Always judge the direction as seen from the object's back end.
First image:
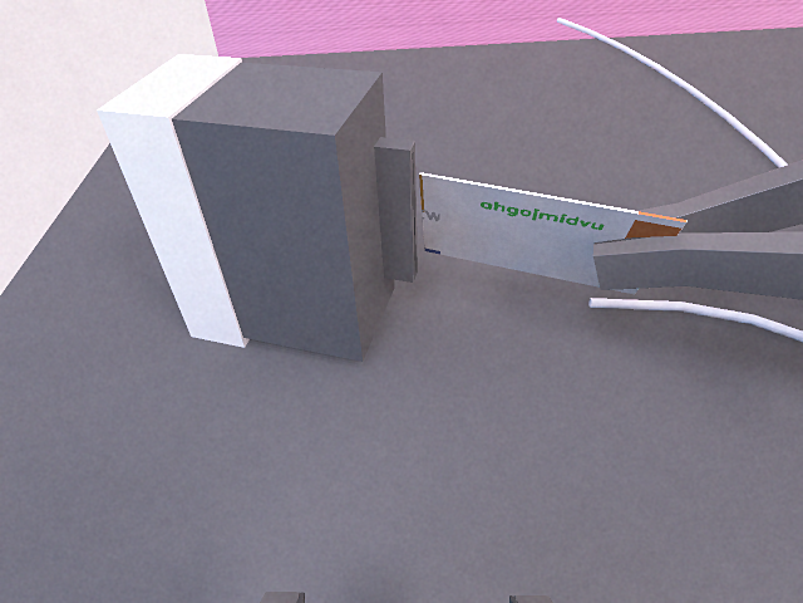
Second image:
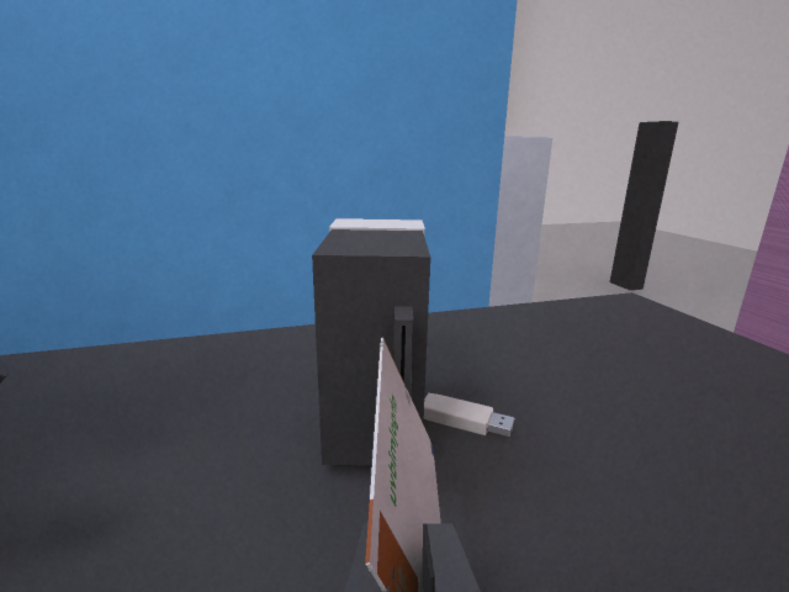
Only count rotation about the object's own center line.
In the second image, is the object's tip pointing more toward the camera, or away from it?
away
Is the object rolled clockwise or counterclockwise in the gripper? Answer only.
counterclockwise
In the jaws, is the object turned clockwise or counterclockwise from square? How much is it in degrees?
counterclockwise, 22 degrees
